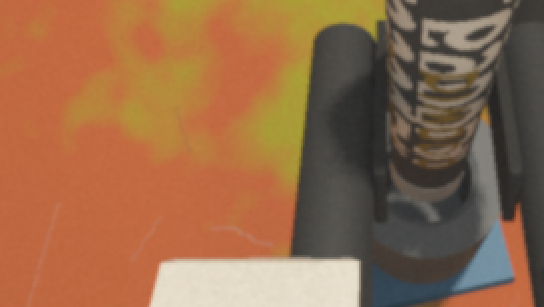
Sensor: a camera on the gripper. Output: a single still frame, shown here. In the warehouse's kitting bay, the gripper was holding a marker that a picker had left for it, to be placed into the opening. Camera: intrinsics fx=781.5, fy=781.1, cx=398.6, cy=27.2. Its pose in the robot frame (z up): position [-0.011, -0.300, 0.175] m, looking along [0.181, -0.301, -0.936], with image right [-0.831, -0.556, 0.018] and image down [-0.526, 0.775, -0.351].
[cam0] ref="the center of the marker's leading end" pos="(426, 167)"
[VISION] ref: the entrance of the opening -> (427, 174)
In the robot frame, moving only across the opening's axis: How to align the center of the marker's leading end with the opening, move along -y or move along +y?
+y
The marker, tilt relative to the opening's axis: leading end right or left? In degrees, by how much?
0°
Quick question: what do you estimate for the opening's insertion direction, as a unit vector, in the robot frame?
[-0.05, 0.05, -1.00]
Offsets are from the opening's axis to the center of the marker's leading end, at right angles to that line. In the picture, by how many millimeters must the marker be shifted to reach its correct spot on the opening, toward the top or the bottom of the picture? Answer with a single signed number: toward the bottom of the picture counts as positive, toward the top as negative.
+1.3 mm
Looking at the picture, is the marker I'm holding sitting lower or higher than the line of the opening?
higher
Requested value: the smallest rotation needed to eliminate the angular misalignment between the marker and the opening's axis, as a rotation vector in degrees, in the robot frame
[0, 0, 0]
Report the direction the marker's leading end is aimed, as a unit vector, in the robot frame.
[-0.05, 0.05, -1.00]
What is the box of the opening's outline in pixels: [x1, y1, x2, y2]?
[382, 130, 472, 220]
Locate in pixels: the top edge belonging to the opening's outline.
(426, 130)
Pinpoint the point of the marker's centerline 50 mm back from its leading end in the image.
(441, 60)
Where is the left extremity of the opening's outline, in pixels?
(381, 174)
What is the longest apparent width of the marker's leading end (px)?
61 px
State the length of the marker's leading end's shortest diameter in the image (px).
59 px
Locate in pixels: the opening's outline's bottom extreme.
(427, 220)
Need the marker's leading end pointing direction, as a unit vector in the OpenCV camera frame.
[0.00, 0.41, 0.91]
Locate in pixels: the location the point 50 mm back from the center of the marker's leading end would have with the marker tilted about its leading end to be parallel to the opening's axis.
(441, 57)
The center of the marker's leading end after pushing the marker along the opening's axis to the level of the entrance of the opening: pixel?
(426, 167)
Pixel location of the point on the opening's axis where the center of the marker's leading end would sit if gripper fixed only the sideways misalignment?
(427, 174)
